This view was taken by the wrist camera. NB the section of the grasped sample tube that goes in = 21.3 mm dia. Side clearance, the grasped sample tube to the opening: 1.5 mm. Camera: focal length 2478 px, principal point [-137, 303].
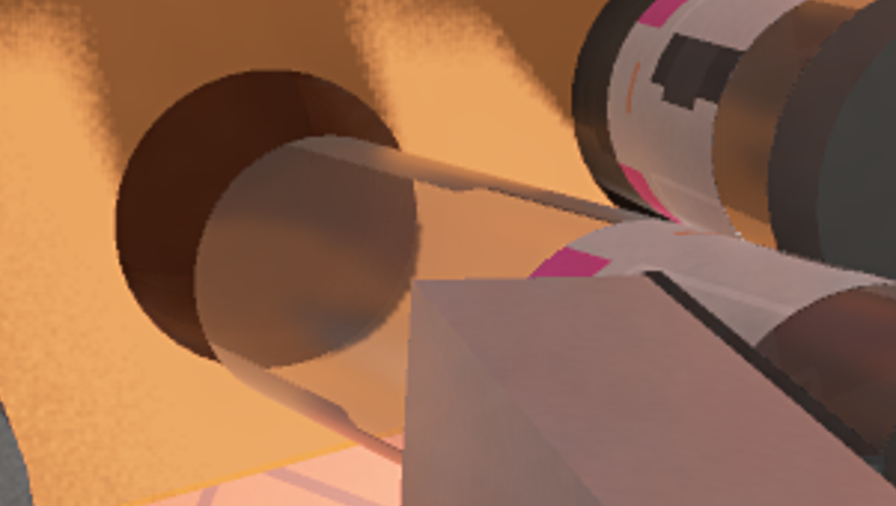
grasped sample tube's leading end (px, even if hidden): [315, 269]
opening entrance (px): [265, 220]
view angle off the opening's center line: 15°
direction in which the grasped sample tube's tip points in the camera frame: [-0.28, -0.19, 0.94]
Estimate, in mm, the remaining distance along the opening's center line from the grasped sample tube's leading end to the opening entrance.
Can't tell exactly from nearly end-on: probably 0 to 7 mm. A side view would help.
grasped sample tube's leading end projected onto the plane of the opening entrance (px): [303, 258]
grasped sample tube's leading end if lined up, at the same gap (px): [276, 230]
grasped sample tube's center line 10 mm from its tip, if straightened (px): [343, 294]
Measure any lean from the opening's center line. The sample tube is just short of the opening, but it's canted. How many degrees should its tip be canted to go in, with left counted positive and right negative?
-14°
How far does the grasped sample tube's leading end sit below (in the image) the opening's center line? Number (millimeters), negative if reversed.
3.1
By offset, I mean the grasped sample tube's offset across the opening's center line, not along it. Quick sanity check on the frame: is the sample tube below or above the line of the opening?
Below
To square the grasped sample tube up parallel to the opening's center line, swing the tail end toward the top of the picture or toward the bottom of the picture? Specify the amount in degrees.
down, 1°
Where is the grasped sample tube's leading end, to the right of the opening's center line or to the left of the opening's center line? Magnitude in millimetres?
right, 3.1 mm
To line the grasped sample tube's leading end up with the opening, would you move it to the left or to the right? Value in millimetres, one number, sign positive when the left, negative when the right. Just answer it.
3.1
